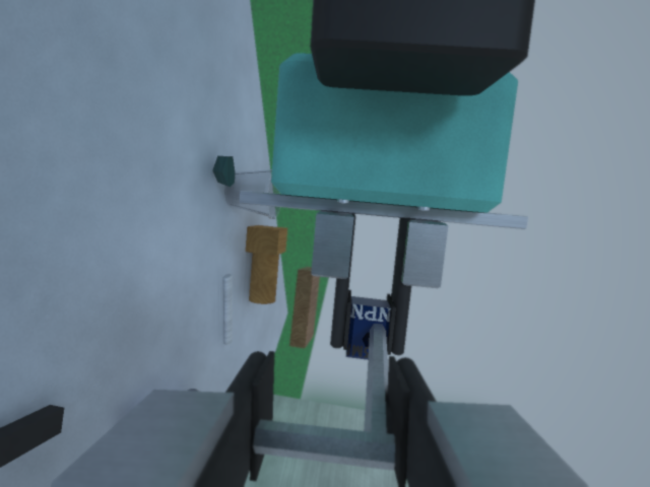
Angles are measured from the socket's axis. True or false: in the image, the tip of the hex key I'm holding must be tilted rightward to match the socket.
False
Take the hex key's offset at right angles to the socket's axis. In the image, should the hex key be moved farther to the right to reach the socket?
No
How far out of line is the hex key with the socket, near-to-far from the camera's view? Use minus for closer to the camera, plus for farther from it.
-4.0 mm
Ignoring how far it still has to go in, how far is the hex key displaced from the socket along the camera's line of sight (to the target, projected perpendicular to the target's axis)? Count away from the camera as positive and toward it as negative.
-4.0 mm
